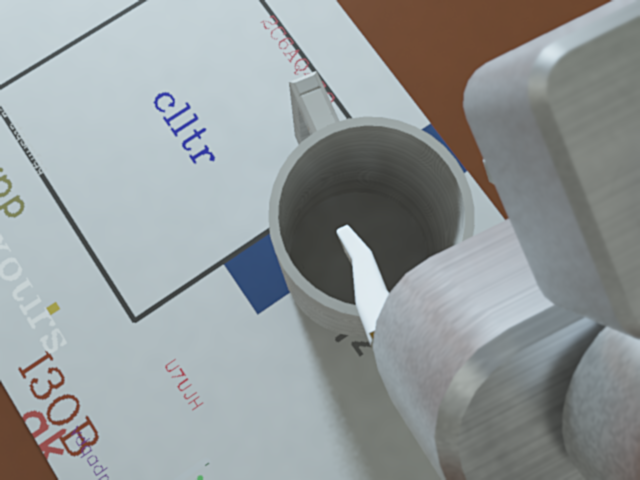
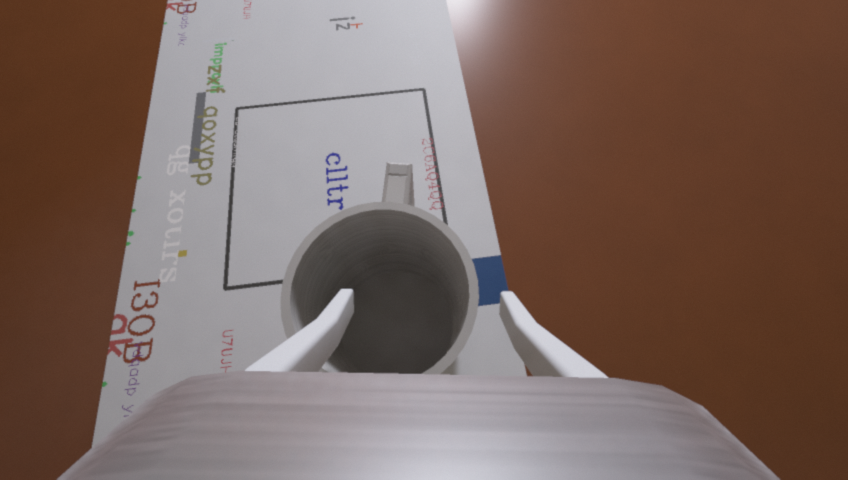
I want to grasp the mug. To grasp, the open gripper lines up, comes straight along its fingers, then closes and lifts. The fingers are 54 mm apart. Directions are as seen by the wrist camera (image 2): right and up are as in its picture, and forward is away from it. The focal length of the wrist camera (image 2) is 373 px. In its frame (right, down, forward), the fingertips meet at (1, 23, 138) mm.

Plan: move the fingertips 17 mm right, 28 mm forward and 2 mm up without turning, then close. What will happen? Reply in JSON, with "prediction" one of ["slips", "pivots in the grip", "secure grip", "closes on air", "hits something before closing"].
{"prediction": "secure grip"}

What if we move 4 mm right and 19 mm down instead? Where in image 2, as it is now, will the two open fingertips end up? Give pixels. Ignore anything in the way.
(364, 353) and (510, 356)

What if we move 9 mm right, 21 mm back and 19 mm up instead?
(369, 251) and (541, 254)
